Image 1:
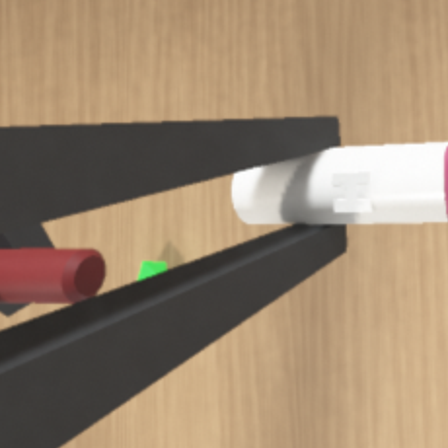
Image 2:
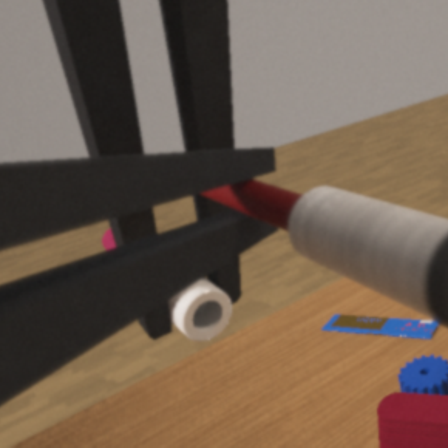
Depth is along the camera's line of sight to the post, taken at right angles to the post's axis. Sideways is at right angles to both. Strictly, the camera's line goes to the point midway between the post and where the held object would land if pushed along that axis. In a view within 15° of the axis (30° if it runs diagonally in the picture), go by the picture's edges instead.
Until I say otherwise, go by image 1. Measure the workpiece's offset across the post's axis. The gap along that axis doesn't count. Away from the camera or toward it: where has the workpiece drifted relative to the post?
Away from it
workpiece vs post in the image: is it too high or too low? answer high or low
high
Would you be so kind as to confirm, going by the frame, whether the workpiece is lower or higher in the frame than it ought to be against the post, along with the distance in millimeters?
Higher, 12.1 mm
